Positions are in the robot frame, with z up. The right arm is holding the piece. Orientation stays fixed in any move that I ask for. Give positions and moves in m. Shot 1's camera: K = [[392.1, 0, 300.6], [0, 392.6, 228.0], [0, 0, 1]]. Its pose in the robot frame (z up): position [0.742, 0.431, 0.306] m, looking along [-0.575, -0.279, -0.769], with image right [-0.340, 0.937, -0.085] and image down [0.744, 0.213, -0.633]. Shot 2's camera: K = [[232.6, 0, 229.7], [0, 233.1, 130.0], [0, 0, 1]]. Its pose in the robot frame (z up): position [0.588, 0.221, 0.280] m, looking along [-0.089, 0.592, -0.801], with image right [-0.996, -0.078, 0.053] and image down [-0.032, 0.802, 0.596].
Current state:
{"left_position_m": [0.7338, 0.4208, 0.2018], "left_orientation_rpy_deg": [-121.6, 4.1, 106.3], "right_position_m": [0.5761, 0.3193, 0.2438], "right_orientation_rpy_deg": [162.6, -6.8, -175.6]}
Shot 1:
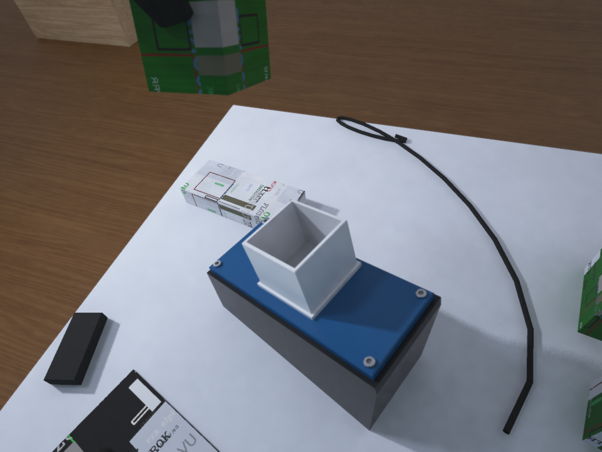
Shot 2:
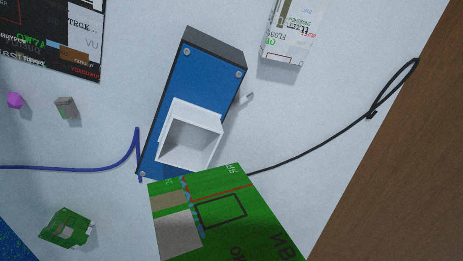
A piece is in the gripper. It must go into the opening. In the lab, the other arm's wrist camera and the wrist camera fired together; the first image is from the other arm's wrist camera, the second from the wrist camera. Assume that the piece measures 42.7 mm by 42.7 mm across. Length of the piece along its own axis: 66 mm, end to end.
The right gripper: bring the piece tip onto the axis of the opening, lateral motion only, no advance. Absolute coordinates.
[0.5811, 0.3377, 0.2480]
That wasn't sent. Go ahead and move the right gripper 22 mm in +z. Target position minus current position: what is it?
[0.0000, 0.0000, 0.0220]
